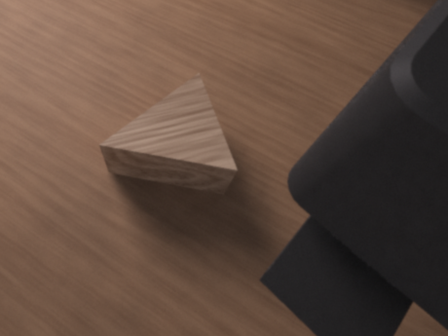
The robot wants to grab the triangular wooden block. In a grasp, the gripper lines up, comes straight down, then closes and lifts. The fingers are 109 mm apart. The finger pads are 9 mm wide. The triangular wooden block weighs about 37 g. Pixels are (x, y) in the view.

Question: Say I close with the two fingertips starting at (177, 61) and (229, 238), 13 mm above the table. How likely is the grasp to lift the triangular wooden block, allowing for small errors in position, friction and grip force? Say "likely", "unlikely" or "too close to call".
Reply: likely
